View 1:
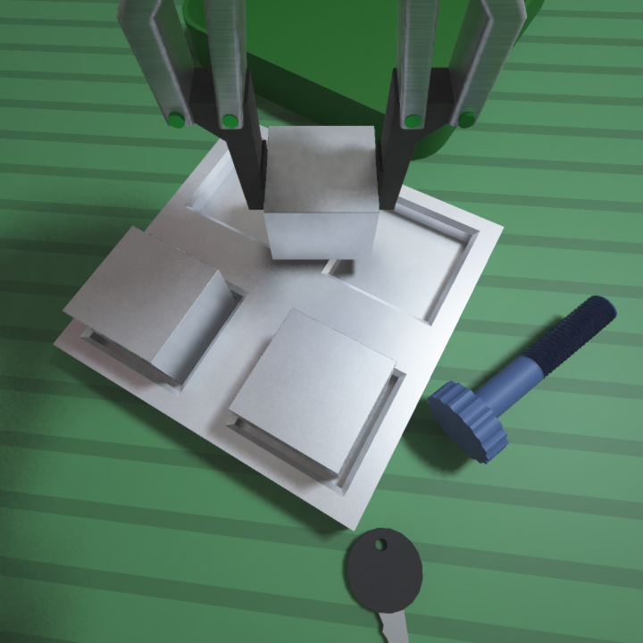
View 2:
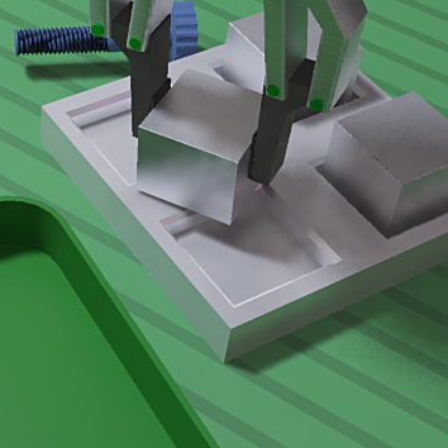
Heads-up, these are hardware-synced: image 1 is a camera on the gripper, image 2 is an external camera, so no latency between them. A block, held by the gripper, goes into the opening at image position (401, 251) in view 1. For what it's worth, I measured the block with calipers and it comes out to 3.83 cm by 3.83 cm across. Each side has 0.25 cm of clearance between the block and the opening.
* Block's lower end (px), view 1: [321, 219]
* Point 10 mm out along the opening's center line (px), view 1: [404, 238]
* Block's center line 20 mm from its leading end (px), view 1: [321, 186]
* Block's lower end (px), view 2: [205, 176]
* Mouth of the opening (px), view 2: [147, 129]
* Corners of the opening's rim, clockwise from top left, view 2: [71, 114], [163, 82], [224, 145], [129, 180]
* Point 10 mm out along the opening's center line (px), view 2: [149, 109]
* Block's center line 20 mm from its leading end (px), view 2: [209, 135]
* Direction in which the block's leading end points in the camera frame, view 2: [0.00, 0.68, 0.73]
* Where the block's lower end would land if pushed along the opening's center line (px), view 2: [204, 181]
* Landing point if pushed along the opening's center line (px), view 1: [321, 222]
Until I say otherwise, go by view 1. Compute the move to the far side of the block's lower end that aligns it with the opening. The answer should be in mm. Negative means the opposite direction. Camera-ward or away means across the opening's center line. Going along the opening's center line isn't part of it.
-11.4
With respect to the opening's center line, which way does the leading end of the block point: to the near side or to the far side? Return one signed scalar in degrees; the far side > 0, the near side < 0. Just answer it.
-1
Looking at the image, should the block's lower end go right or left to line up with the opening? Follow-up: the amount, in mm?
33.2 mm right
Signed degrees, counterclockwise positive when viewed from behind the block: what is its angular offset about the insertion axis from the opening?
+30
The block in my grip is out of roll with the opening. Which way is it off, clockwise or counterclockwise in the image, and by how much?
Counterclockwise, by 30°.
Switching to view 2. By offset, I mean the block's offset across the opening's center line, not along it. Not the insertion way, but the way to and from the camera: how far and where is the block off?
25.3 mm too close to the camera
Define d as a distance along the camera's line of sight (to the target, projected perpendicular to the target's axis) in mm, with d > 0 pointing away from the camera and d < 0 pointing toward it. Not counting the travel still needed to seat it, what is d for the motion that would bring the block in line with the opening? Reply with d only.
25.3
